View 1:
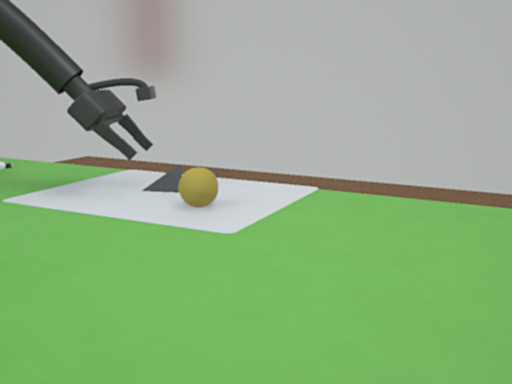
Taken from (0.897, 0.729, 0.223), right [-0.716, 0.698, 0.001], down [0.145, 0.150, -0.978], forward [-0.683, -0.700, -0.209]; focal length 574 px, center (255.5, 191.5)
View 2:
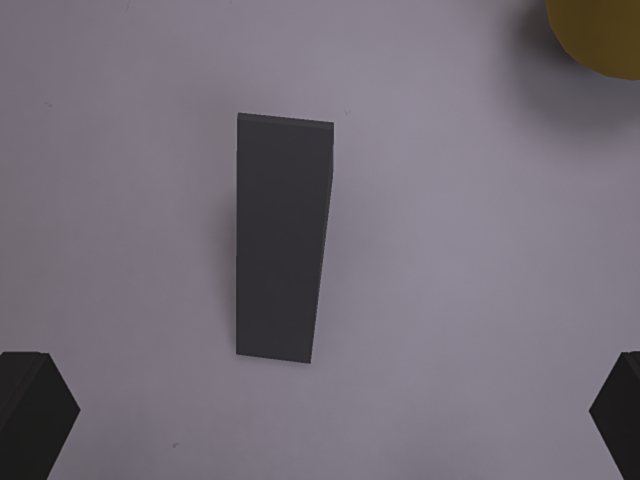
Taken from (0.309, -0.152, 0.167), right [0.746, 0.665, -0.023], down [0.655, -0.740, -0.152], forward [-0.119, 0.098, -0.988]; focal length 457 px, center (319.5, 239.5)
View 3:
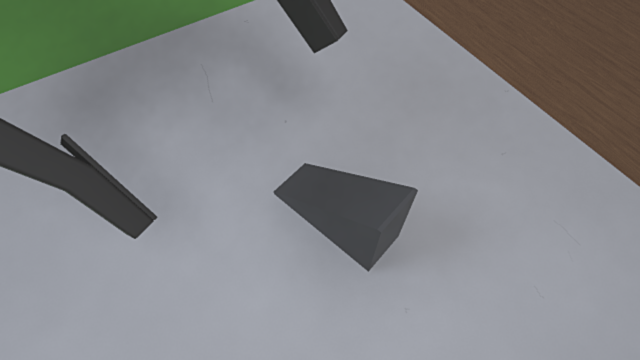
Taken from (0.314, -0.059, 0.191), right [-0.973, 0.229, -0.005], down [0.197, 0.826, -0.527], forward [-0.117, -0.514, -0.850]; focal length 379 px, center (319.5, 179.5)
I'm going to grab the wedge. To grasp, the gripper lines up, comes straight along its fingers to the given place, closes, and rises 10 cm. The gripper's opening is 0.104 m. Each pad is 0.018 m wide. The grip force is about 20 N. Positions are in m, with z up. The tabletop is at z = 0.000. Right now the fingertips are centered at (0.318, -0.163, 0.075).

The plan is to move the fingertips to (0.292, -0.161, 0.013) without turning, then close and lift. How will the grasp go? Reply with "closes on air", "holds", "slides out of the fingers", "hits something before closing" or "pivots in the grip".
holds

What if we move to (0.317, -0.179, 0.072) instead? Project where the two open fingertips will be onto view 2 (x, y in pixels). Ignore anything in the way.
(16, 435) and (538, 437)

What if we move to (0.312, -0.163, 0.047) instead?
(112, 347) and (515, 346)

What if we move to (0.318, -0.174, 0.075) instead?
(24, 427) and (566, 428)

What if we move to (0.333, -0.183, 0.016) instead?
(158, 436) and (491, 437)
